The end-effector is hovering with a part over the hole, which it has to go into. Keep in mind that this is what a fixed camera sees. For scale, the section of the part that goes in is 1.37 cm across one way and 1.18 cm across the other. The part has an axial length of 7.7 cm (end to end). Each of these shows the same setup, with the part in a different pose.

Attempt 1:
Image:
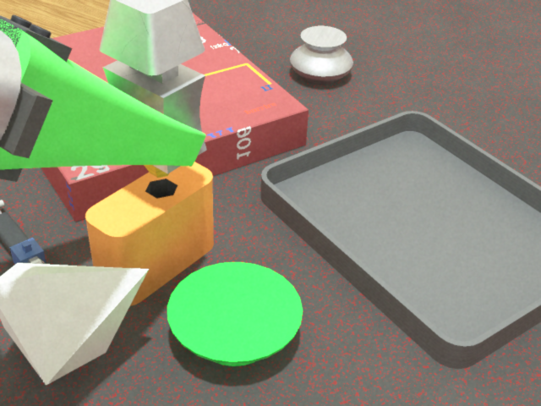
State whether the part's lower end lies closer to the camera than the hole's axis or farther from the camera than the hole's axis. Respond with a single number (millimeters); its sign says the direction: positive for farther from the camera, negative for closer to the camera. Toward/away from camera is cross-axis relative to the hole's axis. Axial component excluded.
0
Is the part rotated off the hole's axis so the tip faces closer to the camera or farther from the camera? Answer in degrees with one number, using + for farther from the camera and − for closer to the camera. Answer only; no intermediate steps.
0.1
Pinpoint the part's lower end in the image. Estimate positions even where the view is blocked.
[160, 171]

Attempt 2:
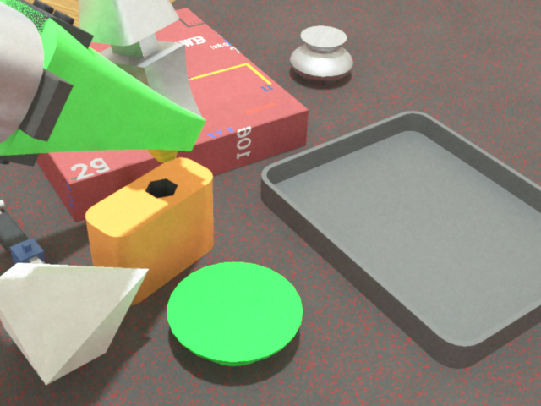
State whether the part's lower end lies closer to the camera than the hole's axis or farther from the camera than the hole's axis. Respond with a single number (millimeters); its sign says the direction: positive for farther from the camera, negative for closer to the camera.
3
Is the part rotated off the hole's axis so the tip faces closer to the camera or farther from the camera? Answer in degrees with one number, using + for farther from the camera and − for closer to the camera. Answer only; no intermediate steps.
-8.5
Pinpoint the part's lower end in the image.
[167, 157]

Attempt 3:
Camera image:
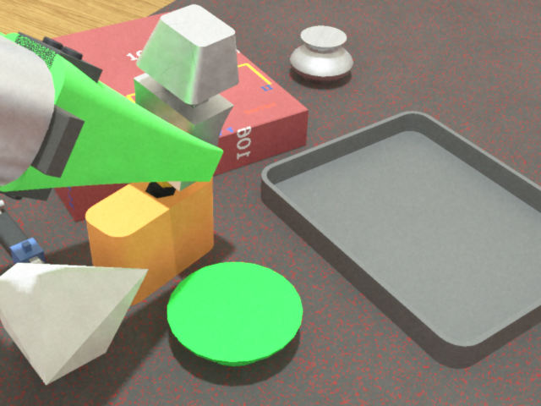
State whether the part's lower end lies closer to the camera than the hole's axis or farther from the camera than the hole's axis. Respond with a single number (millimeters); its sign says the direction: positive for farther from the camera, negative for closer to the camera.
1
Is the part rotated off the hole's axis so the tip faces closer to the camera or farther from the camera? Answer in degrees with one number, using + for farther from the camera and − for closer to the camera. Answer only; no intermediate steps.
6.9
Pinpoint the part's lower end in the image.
[165, 180]

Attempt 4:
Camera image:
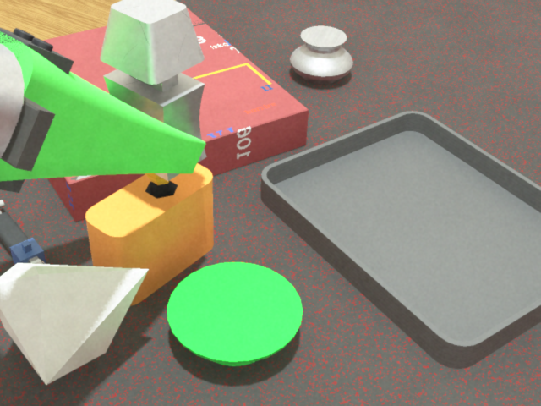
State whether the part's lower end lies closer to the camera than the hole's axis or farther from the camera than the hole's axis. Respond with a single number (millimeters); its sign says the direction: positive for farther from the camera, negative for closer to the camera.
0
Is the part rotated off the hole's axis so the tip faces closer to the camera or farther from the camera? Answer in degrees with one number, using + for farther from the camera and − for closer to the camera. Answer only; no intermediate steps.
0.0
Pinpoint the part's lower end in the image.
[160, 178]

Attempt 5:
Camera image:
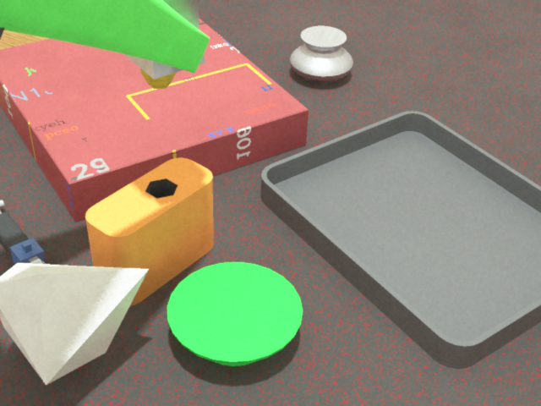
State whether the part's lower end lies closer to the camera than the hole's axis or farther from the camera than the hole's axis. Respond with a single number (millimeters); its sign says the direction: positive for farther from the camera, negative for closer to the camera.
2
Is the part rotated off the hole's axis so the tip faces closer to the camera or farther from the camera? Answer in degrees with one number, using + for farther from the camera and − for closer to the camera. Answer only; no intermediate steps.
0.0
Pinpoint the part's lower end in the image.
[159, 83]

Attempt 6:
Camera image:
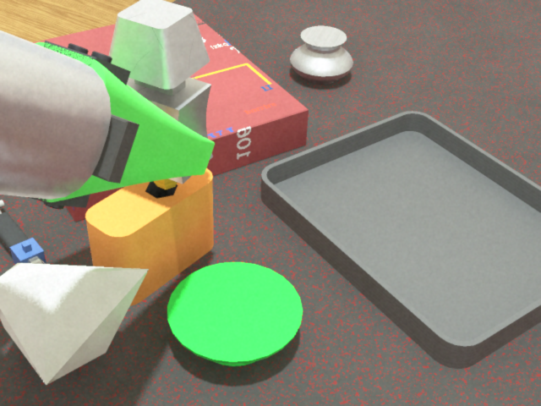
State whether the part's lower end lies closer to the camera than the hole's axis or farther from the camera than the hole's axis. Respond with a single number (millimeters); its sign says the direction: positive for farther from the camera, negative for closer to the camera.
0
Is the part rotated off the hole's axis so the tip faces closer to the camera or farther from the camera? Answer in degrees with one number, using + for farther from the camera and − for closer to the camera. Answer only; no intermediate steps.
-0.1
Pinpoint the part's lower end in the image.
[166, 183]

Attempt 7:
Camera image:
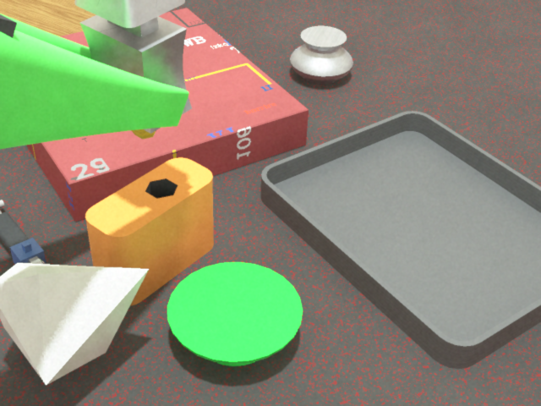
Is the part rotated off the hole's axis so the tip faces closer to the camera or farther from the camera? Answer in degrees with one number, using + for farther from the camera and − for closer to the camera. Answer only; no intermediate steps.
1.5
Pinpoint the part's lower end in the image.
[145, 133]

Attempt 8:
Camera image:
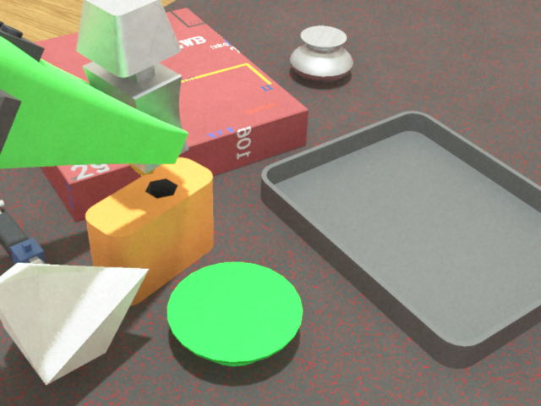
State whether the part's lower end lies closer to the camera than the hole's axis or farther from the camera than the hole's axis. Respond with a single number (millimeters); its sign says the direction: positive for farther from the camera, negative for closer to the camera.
2
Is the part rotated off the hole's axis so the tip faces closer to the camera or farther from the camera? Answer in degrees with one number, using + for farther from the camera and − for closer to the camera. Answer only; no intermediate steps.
1.8
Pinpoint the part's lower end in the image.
[145, 169]
